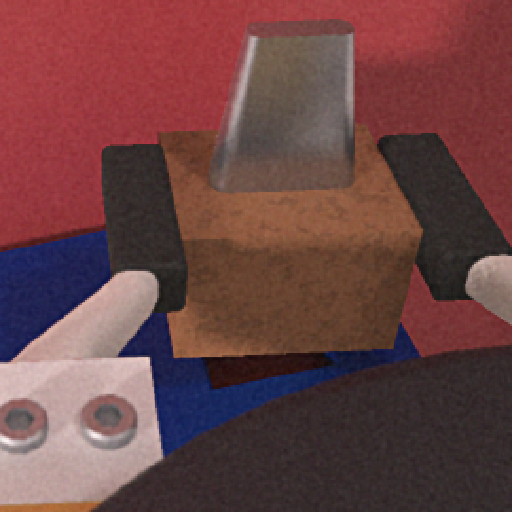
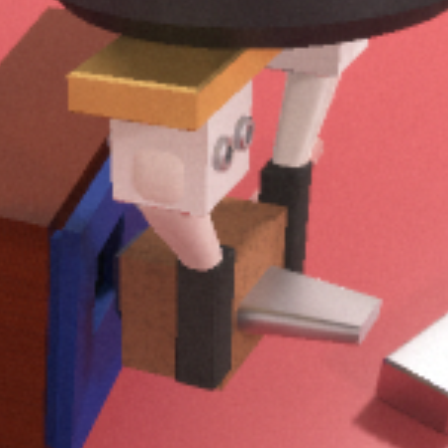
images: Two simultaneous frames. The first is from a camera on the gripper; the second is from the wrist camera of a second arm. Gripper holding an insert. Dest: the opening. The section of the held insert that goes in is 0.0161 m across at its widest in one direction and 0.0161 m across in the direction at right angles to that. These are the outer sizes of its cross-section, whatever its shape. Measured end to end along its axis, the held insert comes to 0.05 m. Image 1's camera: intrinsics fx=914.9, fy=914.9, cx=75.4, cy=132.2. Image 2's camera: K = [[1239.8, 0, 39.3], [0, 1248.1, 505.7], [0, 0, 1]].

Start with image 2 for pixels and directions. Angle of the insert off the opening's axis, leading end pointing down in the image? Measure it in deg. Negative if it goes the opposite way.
0

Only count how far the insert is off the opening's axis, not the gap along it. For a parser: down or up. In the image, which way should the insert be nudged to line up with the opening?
down

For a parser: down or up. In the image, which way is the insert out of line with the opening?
up

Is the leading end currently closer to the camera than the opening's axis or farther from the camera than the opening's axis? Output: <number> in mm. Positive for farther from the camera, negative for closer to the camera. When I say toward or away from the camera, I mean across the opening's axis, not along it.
-1.4

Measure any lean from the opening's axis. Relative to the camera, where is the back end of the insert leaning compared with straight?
Toward the camera

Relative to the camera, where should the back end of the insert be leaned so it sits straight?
Away from the camera

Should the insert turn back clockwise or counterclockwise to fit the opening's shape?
counterclockwise

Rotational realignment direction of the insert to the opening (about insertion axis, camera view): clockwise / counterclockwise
counterclockwise
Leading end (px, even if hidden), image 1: [261, 322]
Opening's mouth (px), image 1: [258, 334]
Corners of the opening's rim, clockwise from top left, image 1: [190, 309], [298, 286], [333, 361], [213, 386]
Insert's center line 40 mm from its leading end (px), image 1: [291, 96]
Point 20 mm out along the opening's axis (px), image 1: [244, 228]
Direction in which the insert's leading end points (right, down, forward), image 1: [0.02, 0.83, 0.56]
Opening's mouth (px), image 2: [109, 272]
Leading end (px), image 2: [126, 270]
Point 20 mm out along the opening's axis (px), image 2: [205, 293]
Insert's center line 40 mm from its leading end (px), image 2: [318, 311]
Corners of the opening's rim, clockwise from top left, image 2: [124, 211], [119, 286], [93, 334], [97, 257]
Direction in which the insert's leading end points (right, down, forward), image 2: [-0.87, -0.27, 0.41]
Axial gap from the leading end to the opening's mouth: 3.7 mm
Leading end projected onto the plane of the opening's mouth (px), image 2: [108, 267]
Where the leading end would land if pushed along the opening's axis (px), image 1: [264, 340]

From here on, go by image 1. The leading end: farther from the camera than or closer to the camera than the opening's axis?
Closer

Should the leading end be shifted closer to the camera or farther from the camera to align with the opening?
Farther

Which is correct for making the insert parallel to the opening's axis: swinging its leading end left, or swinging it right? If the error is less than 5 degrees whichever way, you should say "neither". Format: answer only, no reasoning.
Right

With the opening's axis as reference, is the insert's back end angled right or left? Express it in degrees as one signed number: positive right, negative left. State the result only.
10
